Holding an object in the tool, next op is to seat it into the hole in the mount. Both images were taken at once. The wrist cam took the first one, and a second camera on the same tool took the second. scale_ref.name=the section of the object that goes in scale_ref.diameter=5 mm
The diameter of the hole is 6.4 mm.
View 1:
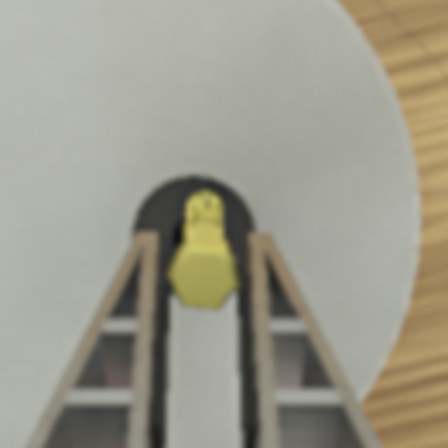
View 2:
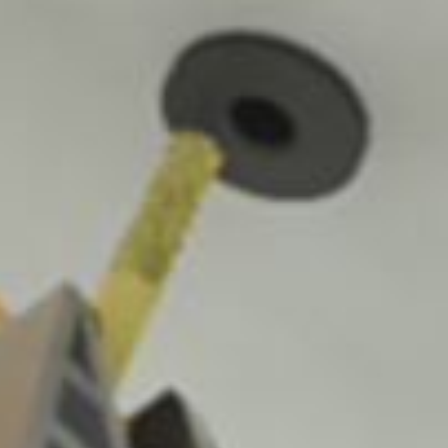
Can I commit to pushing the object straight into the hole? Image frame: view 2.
Not yet. Shift the object 4.5 mm right and 4.0 mm closer to the camera. Then guide it straight in.
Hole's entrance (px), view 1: (193, 239)
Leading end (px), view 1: (204, 207)
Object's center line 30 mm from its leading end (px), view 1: (204, 273)
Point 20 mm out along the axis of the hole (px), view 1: (192, 284)
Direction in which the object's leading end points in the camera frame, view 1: [0.00, -0.20, 0.98]
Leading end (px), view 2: (194, 150)
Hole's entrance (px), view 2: (259, 126)
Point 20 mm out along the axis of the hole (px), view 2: (187, 295)
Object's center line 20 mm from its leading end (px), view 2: (115, 319)
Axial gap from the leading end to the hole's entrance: 2.4 mm
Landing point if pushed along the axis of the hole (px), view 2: (202, 132)
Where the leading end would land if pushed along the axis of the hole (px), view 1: (204, 203)
